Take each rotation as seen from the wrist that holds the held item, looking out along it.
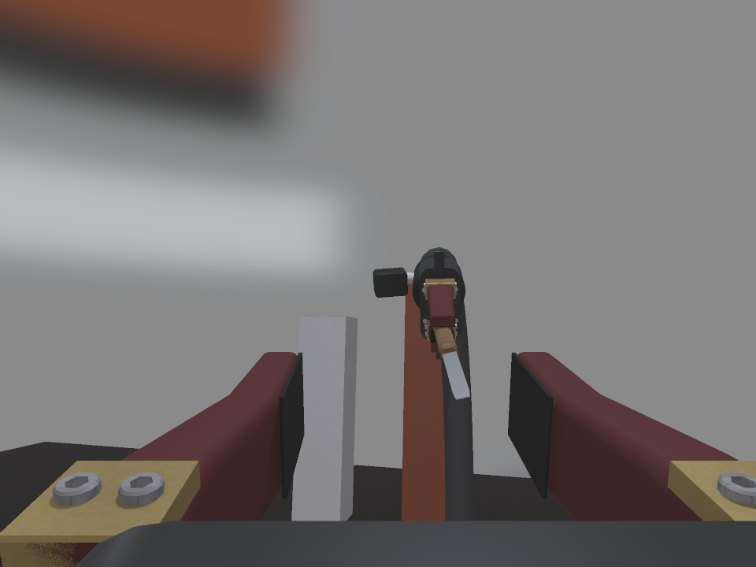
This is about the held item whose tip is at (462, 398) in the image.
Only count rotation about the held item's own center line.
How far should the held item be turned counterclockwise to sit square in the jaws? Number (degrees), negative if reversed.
10
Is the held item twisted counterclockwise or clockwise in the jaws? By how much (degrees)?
Clockwise, 10°
